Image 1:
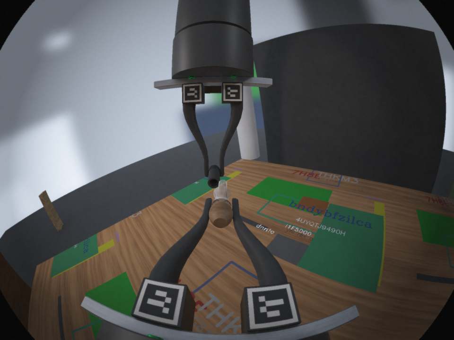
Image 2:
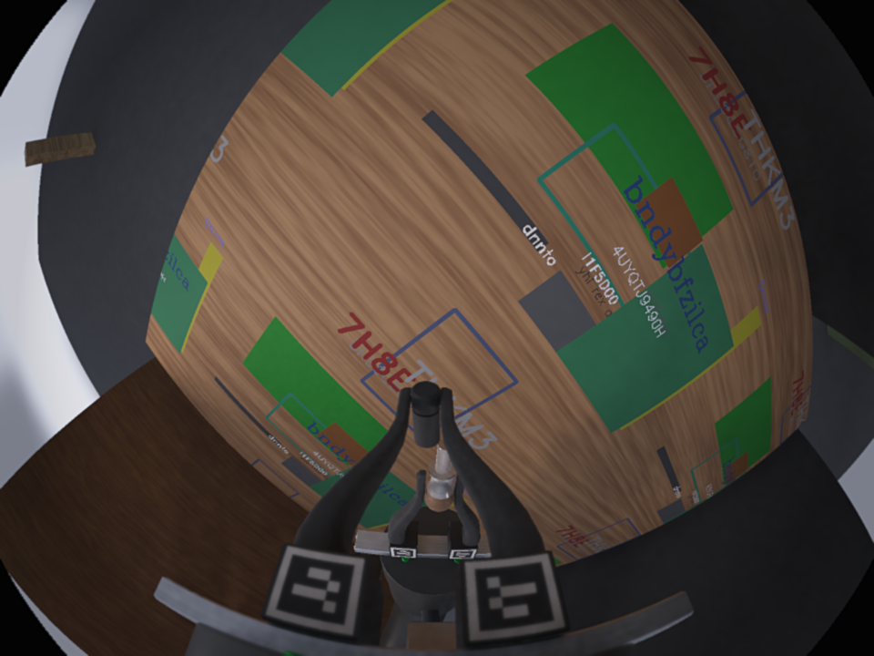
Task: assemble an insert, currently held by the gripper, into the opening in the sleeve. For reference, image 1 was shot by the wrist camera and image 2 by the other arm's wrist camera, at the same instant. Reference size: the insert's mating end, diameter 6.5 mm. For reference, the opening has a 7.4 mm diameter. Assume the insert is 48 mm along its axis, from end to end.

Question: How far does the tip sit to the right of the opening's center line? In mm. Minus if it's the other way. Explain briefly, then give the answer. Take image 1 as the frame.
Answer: Tip at (222, 182), opening at (213, 183)
Gap along the axis ≈ 2.3 mm
Pushed straight in, it lands at (222, 181)
Its miss has a component of 9.0 px to the right
Scale that way ≈ 1.2 px/mm
Offset = 9.0 / 1.2 = 7.5 mm
Final answer: +7.5
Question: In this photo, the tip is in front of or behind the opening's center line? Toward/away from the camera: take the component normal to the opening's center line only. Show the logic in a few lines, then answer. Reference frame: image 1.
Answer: Image 1: tip at (222, 182), opening at (213, 183)
Image 2: tip at (445, 444), opening at (427, 438)
Let g be the gap along the axis, d the offset away from image 1's camera, and s the offset to the right in image 1
s ≈ 7.5 mm
In image 1 it looks -0.5 mm out along the axis: 0.52 g + 0.85 d - 0.05 s = -0.5
In image 2 it looks 2.9 mm out along the axis: 0.65 g - 0.76 d + 0.03 s = 2.9
Solving: g = 2.3 mm, d = -1.6 mm
Final answer: in front
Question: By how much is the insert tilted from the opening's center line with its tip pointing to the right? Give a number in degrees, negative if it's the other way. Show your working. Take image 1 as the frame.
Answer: Tip at (222, 182)
30 mm back along its center line: (221, 204)
If it were straight, that would be at (224, 206)
The difference has a component of 2.7 px to the left
At about 1.52 px/mm, that's 2.7 / 1.52 = 1.8 mm
Its tail end leans asin(1.8 / 30) = 3° that way, so its tip points to the right
Final answer: +3
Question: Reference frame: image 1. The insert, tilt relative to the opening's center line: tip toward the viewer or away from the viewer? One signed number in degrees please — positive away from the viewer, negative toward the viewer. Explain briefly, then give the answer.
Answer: Tip at (222, 182)
30 mm back along its center line: (221, 204)
If it were straight, that would be at (224, 206)
The difference has a component of 1.5 px toward the viewer
At about 1.17 px/mm, that's 1.5 / 1.17 = 1.3 mm
Its tail end leans asin(1.3 / 30) = 2° that way, so its tip points away from the viewer
Final answer: +2
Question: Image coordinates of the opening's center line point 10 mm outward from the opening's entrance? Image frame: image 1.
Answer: (213, 189)
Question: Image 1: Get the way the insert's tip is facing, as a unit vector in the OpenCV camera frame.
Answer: [0.01, -0.41, 0.91]
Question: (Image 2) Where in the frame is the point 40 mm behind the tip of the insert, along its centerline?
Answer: (439, 496)
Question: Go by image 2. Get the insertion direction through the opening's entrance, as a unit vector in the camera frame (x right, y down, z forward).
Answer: [0.00, -0.87, -0.49]
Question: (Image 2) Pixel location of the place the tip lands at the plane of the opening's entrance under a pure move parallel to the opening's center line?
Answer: (446, 440)
